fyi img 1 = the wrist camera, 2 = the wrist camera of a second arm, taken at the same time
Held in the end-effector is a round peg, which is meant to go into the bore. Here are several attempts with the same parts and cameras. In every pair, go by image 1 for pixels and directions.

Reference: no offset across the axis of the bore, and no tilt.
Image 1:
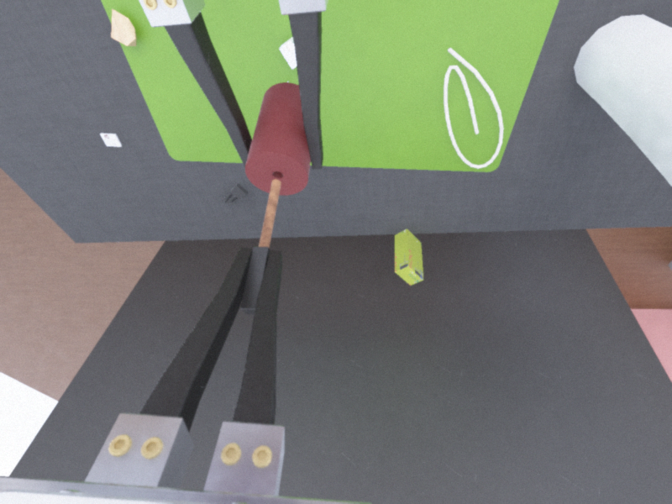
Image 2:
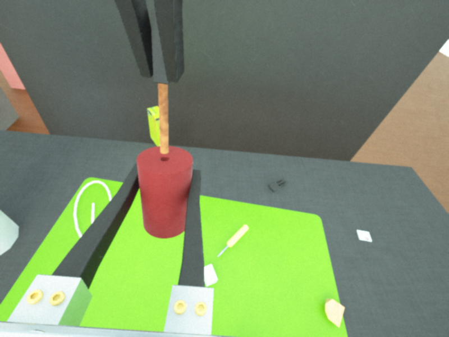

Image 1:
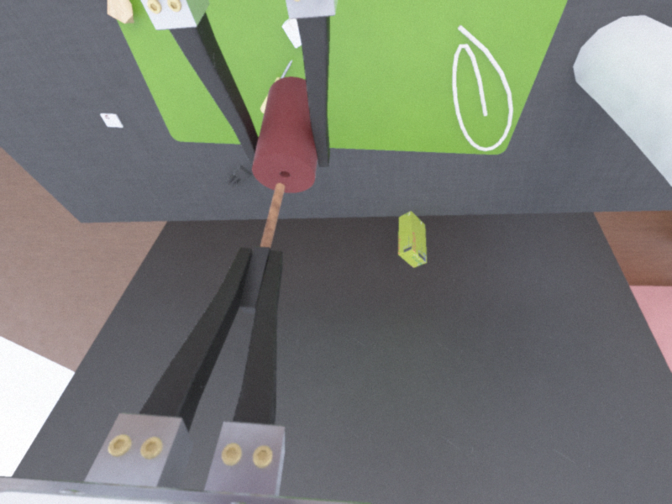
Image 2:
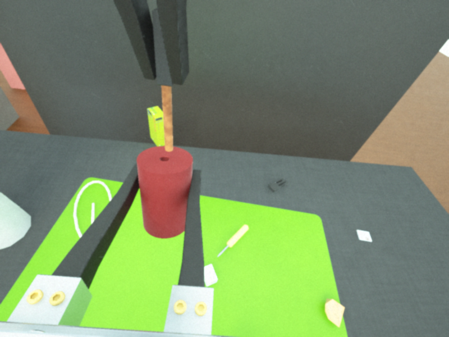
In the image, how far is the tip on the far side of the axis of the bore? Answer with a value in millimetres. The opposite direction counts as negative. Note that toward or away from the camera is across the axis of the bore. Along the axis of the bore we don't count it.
3.0
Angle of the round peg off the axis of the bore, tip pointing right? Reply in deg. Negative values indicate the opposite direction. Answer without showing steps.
3
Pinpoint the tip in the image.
[280, 186]

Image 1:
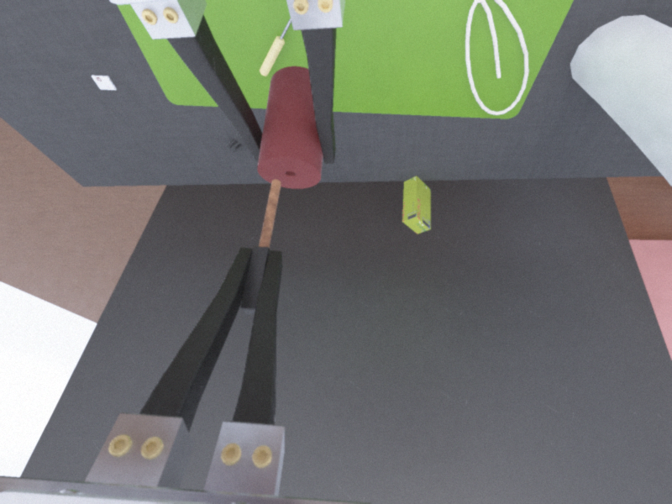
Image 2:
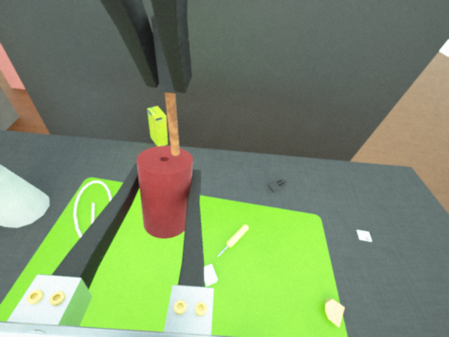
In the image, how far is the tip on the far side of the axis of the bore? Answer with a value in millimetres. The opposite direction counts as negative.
1.7
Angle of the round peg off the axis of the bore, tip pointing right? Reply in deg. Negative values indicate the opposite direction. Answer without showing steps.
2
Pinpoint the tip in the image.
[276, 182]
